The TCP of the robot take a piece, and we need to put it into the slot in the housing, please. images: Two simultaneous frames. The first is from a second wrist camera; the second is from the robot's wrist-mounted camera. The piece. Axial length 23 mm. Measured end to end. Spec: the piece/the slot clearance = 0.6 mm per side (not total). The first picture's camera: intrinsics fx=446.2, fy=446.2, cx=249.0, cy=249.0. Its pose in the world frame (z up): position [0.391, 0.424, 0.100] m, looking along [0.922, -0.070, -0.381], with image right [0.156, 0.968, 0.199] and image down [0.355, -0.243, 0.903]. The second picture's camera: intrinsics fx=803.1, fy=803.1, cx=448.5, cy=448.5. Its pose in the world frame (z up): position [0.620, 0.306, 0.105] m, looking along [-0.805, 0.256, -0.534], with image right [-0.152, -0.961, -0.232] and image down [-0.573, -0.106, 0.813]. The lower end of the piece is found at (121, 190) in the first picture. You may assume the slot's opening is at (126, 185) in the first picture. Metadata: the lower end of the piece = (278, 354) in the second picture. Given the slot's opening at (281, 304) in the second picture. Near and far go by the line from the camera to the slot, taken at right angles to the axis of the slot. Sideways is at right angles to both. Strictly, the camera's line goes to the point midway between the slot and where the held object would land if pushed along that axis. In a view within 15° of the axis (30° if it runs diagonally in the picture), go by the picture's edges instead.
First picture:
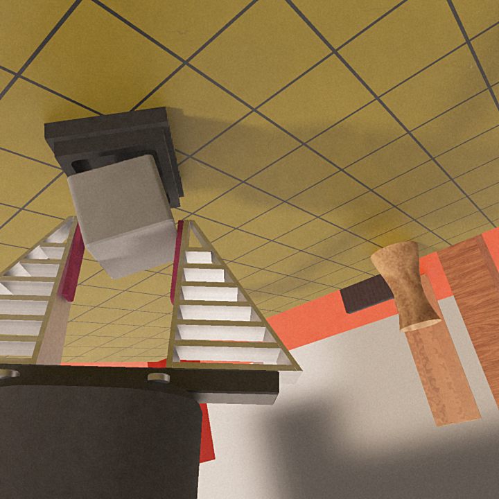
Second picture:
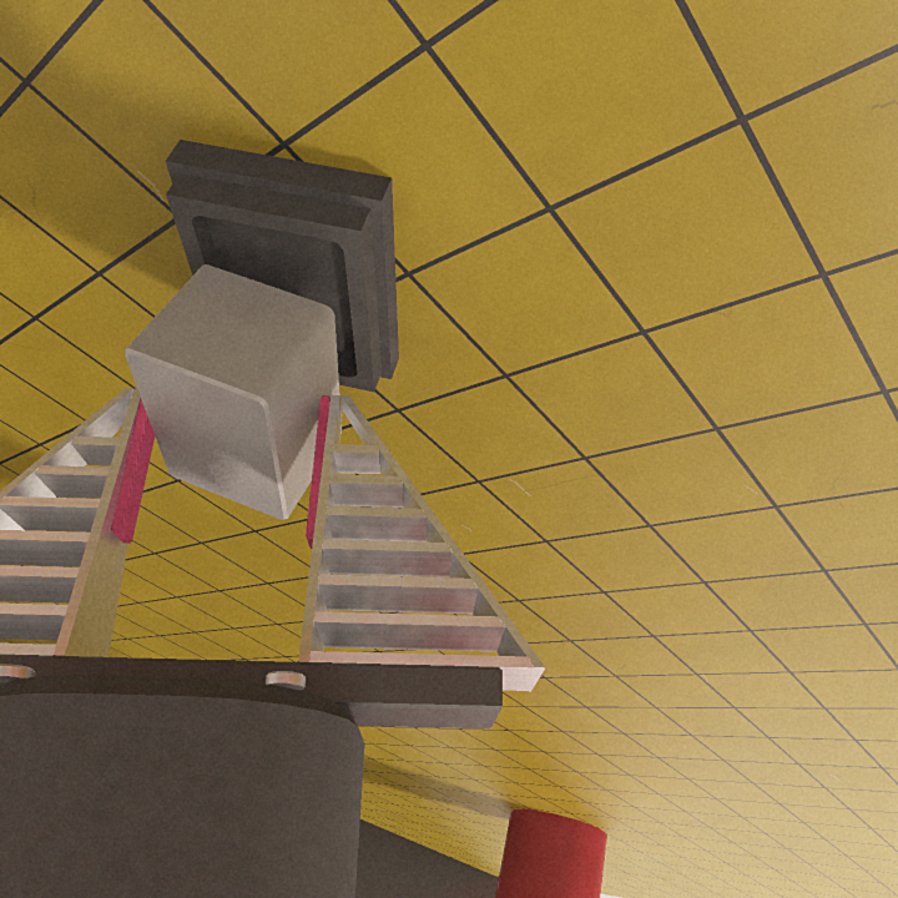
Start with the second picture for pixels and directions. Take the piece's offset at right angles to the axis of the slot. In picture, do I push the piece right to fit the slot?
No
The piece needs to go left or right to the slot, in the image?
Left
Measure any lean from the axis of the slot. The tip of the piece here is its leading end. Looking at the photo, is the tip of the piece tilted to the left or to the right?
To the right.
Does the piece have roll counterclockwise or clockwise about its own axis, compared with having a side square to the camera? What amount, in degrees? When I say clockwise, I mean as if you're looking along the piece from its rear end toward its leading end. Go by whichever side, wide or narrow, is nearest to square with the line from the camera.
28.9 deg counterclockwise
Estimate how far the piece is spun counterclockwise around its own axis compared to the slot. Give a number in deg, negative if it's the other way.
-1.1
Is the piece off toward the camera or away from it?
away
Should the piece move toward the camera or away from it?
toward
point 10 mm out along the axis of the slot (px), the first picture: (128, 210)
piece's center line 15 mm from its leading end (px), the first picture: (133, 230)
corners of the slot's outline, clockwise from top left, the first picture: (69, 161), (155, 148), (171, 204), (101, 215)
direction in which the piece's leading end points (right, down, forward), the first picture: [-0.34, -0.89, 0.29]
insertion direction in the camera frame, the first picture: [-0.20, -0.90, 0.38]
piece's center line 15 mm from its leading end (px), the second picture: (236, 410)
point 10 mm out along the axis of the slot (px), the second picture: (262, 344)
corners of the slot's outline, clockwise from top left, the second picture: (189, 213), (343, 242), (358, 379), (232, 353)
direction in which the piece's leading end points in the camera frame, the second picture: [0.37, -0.73, 0.57]
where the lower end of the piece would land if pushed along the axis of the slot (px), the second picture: (289, 329)
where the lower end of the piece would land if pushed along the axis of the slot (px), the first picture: (119, 174)
